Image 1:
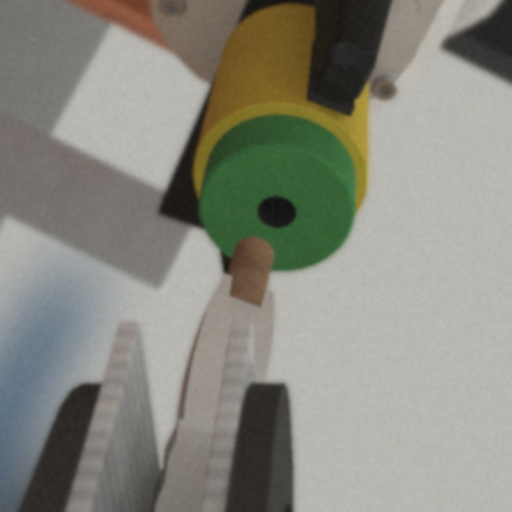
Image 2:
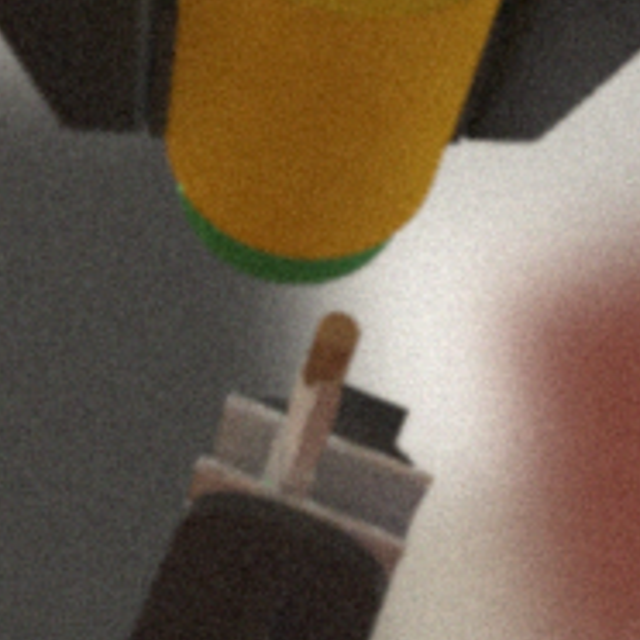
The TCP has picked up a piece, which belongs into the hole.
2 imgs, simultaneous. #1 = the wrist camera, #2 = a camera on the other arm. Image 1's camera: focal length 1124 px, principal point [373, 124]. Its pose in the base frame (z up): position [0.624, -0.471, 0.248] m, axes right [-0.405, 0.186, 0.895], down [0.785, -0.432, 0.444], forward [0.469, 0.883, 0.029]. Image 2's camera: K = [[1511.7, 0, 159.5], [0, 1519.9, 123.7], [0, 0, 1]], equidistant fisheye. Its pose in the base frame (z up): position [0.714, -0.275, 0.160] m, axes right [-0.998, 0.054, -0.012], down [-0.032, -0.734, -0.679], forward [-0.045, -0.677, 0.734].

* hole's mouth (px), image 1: [276, 212]
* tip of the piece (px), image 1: [254, 252]
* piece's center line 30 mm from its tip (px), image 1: [198, 489]
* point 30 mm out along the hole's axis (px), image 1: [252, 397]
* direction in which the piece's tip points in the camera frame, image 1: [0.05, -0.51, 0.86]
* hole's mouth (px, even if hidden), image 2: [291, 189]
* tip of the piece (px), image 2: [339, 329]
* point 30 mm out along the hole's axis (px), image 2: [252, 356]
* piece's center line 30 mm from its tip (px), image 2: [290, 471]
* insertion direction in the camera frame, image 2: [0.05, -0.58, -0.81]
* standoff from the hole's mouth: 17.3 mm
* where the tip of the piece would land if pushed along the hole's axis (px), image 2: [372, 228]
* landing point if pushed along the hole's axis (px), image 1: [268, 159]
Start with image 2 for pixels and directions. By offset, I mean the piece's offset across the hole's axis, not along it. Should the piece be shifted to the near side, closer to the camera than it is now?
No
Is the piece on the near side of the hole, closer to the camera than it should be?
Yes
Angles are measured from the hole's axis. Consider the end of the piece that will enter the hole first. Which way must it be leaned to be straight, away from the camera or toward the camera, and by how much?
Toward the camera, 3°
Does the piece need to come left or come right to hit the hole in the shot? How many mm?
Left, 7.2 mm
